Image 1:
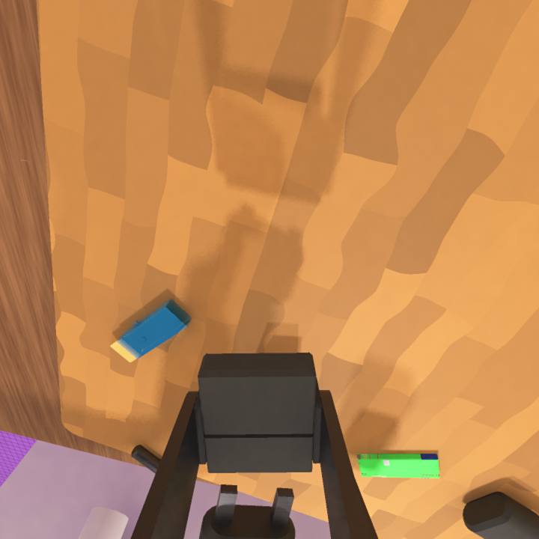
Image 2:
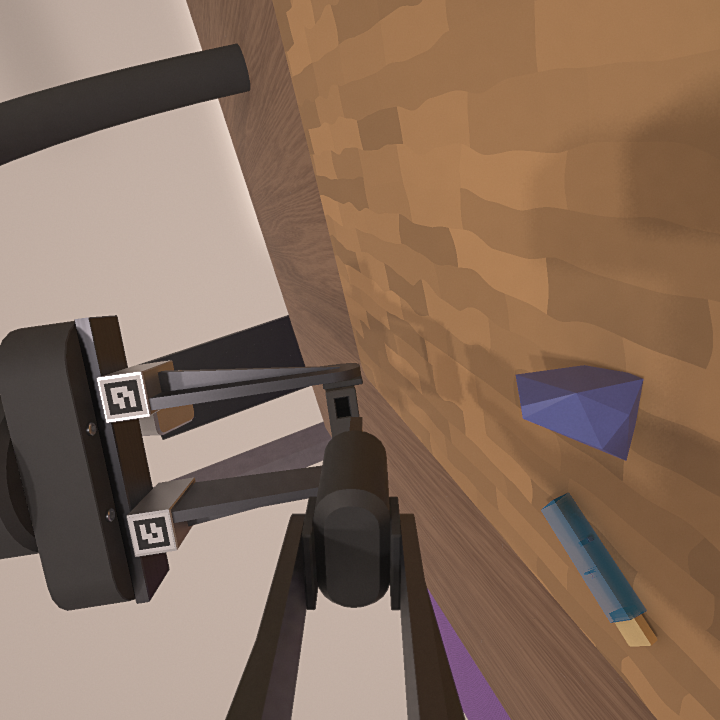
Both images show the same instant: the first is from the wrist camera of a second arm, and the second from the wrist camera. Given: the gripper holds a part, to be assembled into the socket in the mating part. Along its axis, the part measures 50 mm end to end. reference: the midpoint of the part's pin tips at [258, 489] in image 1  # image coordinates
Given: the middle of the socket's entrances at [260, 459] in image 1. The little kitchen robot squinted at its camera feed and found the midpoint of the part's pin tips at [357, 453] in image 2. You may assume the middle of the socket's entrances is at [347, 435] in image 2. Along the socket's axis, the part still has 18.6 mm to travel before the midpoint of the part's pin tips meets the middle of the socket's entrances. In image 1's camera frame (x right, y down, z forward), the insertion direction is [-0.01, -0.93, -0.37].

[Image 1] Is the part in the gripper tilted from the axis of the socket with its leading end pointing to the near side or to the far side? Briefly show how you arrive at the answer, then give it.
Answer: Leading end at [258, 489]
20 mm back along its center line: [248, 530]
If it were straight, that would be at [259, 524]
The difference has a component of 6.2 px to the near side
At about 2.6 px/mm, that's 6.2 / 2.6 = 2.4 mm
Its back end leans asin(2.4 / 20) = 7° that way, so its leading end points to the far side
Final answer: far side
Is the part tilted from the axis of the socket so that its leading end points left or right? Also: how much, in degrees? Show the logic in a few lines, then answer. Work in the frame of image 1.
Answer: Leading end at [258, 489]
20 mm back along its center line: [248, 530]
If it were straight, that would be at [259, 524]
The difference has a component of 11.0 px left
At about 2.52 px/mm, that's 11.0 / 2.52 = 4.4 mm
Its back end leans asin(4.4 / 20) = 13° that way, so its leading end points right
Final answer: 13° right
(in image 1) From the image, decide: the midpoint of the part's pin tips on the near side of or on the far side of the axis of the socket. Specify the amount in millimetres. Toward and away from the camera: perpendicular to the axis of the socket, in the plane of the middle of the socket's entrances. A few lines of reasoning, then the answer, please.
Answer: Image 1: leading end at [258, 489], socket at [260, 459]
Image 2: leading end at [357, 453], socket at [347, 435]
Let g be the gap along the axis, d the offset away from image 1's camera, and s the offset to the right in image 1
s ≈ -1.3 mm
In image 1 it looks 10.3 mm out along the axis: 0.65 g - 0.76 d - 0.01 s = 10.3
In image 2 it looks 2.2 mm across the axis (right is positive): 0.99 d + 0.12 s = 2.2
Solving: g = 18.6 mm, d = 2.4 mm
Final answer: 2.4 mm to the far side
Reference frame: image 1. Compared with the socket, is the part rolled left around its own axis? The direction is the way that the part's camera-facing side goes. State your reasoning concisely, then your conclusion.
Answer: Across its leading end, its midline runs from [221, 487] to [293, 491]
Matched to the socket, that would run from [221, 483] to [294, 495]
So it's rolled about 7° right
Final answer: no
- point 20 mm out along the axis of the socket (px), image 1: [261, 498]
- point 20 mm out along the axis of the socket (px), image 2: [350, 451]
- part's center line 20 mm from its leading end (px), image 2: [355, 487]
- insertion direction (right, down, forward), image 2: [-0.08, -0.12, 0.99]
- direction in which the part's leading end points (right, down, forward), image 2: [0.02, -0.34, 0.94]
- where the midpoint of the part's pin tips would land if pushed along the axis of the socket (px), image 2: [353, 438]
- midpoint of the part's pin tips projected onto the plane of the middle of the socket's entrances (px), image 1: [256, 453]
